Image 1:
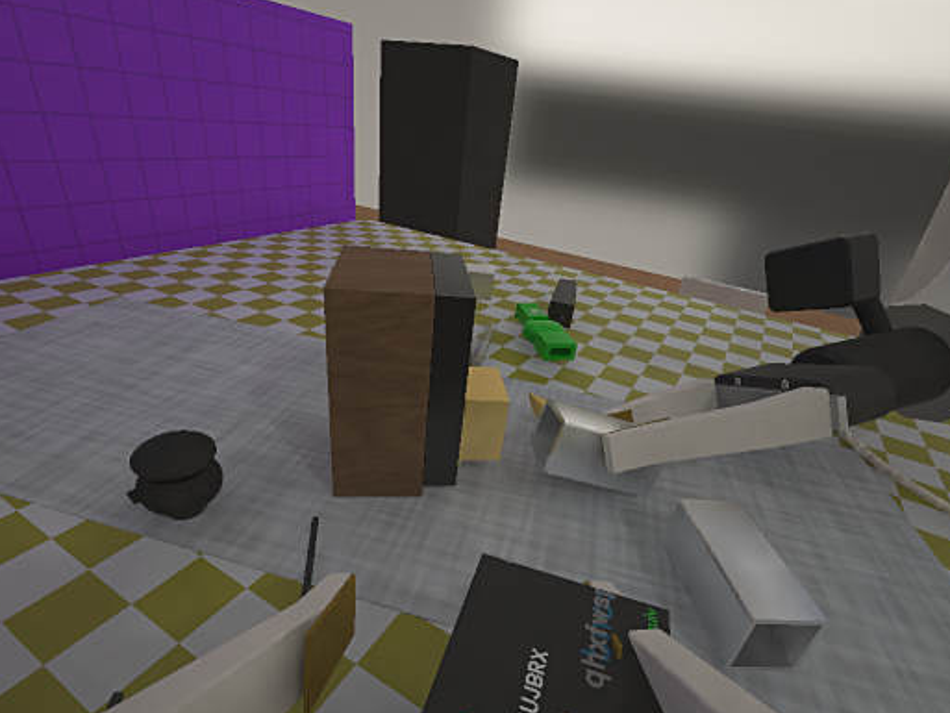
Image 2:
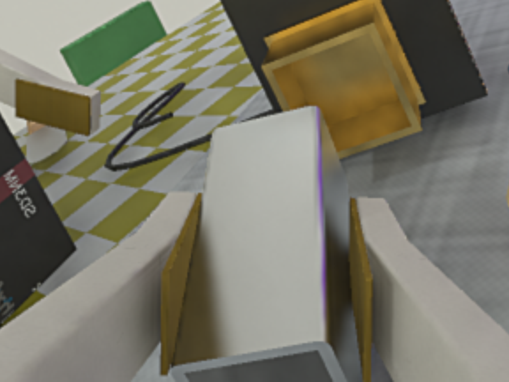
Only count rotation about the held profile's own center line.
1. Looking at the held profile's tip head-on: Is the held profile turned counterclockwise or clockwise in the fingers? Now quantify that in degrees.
18° clockwise
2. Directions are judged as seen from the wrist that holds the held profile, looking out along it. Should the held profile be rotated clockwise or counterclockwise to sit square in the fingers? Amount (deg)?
18° clockwise
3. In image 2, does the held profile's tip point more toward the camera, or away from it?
away
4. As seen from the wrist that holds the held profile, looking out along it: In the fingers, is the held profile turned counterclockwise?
yes
